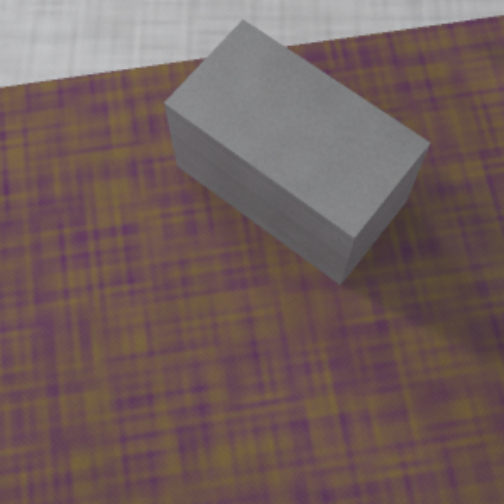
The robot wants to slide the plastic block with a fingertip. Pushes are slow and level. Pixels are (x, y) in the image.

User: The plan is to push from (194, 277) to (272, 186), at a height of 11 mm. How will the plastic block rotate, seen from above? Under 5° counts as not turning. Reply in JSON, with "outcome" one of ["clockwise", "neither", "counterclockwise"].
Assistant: {"outcome": "neither"}
